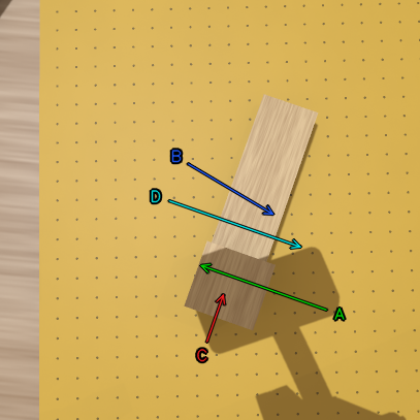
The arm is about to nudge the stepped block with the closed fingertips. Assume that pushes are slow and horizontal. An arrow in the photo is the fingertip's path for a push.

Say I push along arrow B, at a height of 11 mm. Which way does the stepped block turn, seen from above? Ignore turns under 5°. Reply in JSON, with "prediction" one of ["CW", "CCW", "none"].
{"prediction": "CW"}

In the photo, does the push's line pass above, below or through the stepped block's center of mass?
Above it

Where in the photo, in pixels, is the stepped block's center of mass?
(244, 235)

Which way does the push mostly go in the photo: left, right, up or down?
right

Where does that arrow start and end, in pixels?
From (188, 163) to (272, 214)
